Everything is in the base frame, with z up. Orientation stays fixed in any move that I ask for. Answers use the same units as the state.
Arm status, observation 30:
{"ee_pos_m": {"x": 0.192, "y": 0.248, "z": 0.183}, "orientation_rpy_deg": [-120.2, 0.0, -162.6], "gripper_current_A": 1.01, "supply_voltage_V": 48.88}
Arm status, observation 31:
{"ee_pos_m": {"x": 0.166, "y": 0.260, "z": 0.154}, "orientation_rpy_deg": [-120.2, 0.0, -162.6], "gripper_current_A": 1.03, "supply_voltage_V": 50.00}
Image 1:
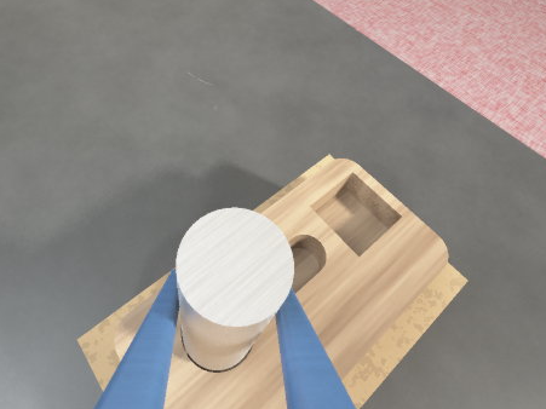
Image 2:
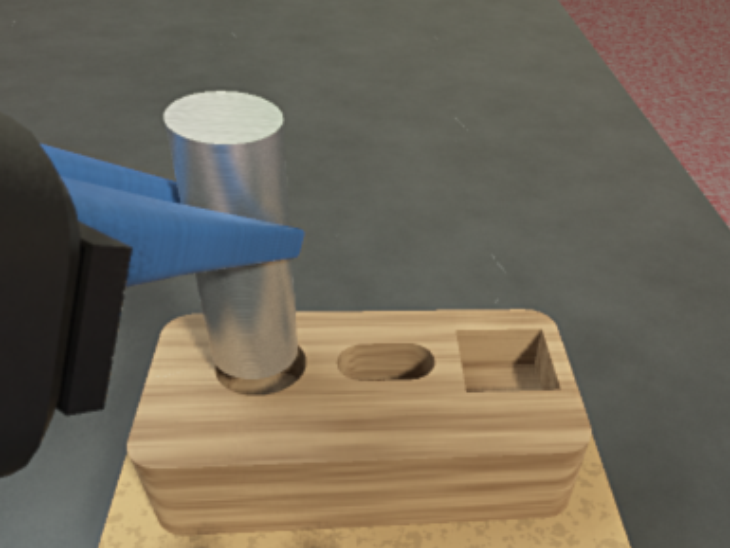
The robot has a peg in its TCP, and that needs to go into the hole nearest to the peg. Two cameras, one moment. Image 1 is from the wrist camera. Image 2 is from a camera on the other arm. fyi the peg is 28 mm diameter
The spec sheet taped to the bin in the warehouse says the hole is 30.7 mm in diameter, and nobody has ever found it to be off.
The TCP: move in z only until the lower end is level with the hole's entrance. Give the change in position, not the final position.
{"x": 0.000, "y": 0.000, "z": -0.008}
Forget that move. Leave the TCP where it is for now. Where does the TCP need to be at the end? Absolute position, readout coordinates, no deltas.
{"x": 0.166, "y": 0.260, "z": 0.154}
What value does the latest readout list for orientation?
[-120.2, 0.0, -162.6]
